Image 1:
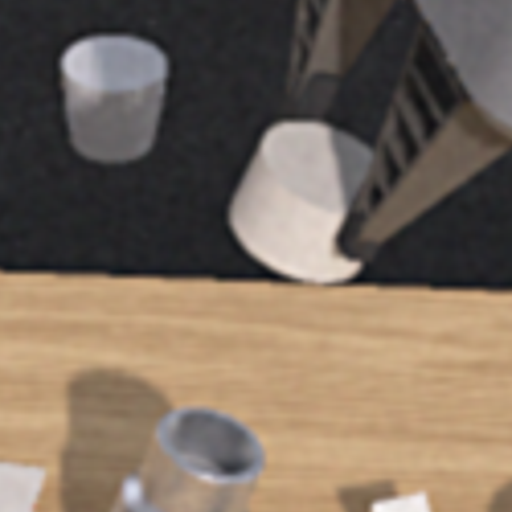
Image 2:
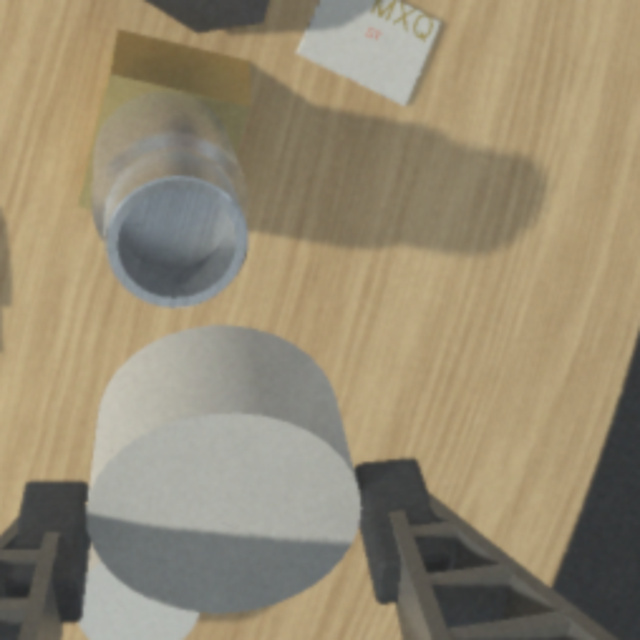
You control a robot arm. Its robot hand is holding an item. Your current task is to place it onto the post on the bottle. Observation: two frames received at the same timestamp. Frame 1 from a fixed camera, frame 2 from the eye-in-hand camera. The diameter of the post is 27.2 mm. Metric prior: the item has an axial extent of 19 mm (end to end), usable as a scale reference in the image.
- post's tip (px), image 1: (212, 443)
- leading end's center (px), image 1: (295, 234)
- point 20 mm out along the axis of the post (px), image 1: (239, 379)
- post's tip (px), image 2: (177, 245)
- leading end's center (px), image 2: (218, 426)
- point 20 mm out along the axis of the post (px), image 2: (184, 291)
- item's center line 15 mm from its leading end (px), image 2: (222, 499)
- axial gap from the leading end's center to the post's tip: 6.12 cm
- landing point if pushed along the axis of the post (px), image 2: (185, 246)
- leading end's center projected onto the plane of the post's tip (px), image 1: (212, 438)
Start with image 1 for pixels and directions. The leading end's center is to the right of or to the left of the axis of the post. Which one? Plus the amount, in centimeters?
left, 0.06 cm
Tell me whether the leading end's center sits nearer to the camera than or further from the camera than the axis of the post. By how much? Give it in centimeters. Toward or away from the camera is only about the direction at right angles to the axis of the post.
further, 0.15 cm
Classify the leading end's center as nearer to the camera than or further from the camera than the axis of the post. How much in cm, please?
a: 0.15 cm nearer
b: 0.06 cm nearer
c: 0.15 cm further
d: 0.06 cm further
c
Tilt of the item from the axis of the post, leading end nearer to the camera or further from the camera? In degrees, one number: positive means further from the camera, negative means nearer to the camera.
1.9
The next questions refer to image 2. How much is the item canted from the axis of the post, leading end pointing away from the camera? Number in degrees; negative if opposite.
-1.9
